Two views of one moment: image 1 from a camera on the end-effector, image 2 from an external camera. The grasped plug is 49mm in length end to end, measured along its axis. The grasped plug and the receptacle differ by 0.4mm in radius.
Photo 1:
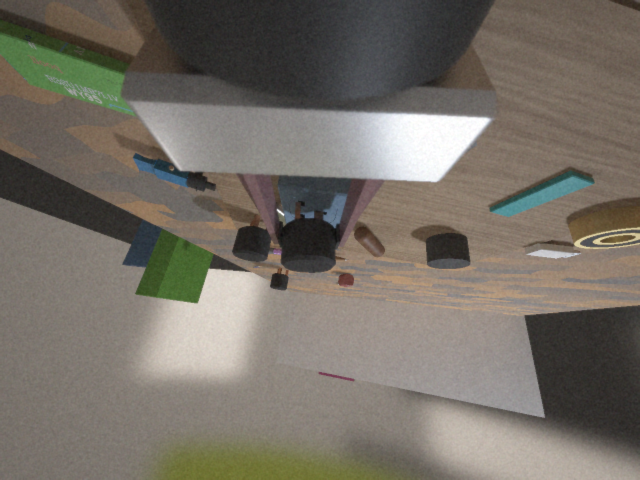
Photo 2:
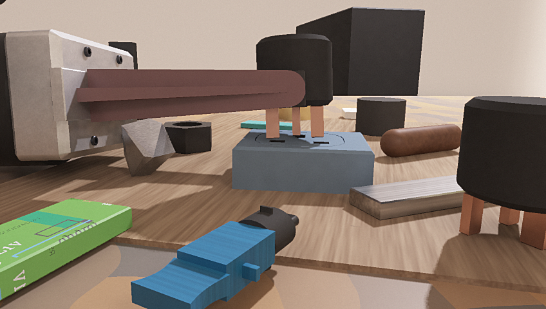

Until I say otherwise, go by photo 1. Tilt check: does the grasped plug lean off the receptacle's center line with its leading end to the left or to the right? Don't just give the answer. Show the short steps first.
Leading end at (310, 211)
30 mm back along its center line: (308, 244)
If it were straight, that would be at (304, 244)
The difference has a component of 3.9 px to the right
At about 1.25 px/mm, that's 3.9 / 1.25 = 3.1 mm
Its rear end leans asin(3.1 / 30) = 6° that way, so its leading end points to the left
=> Left
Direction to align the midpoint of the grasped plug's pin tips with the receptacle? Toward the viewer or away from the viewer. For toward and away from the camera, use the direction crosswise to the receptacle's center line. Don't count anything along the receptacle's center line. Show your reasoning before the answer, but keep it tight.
Photo 1: leading end at (310, 211), receptacle at (312, 211)
Photo 2: leading end at (296, 136), receptacle at (299, 138)
Let g be the gap along the axis, d the offset away from photo 1's camera, and s the offset to the right in photo 1
s ≈ -2.3 mm
In photo 1 it looks 0.4 mm out along the axis: 0.88 g + 0.48 d = 0.4
In photo 2 it looks -2.0 mm across the axis (right is positive): 1.0 d + 0.09 s = -2.0
Solving: g = 1.4 mm, d = -1.8 mm
=> Away
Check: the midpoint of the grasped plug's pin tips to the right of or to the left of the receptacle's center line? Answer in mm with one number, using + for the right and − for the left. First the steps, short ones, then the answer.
Leading end at (310, 211), receptacle at (312, 211)
Gap along the axis ≈ 1.4 mm
Pushed straight in, it lands at (310, 210)
Its miss has a component of 2.7 px to the left
Scale that way ≈ 1.17 px/mm
Offset = 2.7 / 1.17 = 2.3 mm
=> -2.3
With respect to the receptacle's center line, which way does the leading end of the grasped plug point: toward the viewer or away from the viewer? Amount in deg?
Away, 4°
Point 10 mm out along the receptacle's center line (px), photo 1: (311, 222)
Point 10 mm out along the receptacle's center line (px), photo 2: (300, 119)
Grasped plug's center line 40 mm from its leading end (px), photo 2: (294, 57)
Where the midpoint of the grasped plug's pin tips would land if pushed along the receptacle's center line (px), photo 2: (295, 139)
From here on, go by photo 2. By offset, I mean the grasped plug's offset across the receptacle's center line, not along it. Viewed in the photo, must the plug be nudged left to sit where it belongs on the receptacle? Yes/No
No
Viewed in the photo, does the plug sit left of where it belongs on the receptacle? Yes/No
Yes
